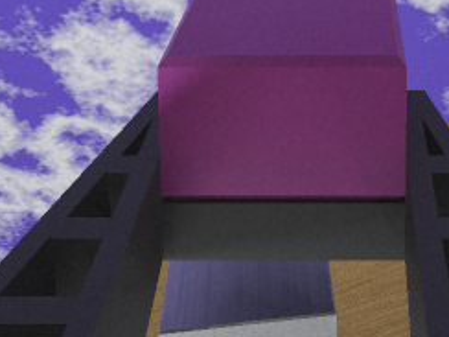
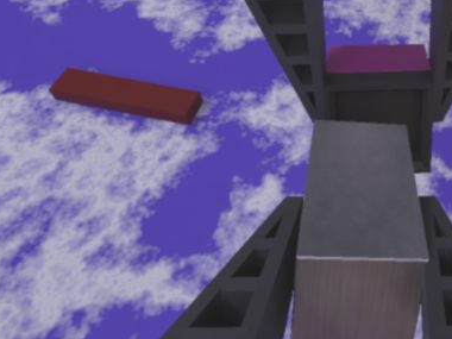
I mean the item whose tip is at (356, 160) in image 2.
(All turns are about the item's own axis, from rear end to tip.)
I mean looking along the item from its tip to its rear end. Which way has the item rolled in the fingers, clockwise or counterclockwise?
Counterclockwise

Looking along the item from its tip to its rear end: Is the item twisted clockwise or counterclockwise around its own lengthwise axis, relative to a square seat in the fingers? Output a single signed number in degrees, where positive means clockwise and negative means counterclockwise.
-7

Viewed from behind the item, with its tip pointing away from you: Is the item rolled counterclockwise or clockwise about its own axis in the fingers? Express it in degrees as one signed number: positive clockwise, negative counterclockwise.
7
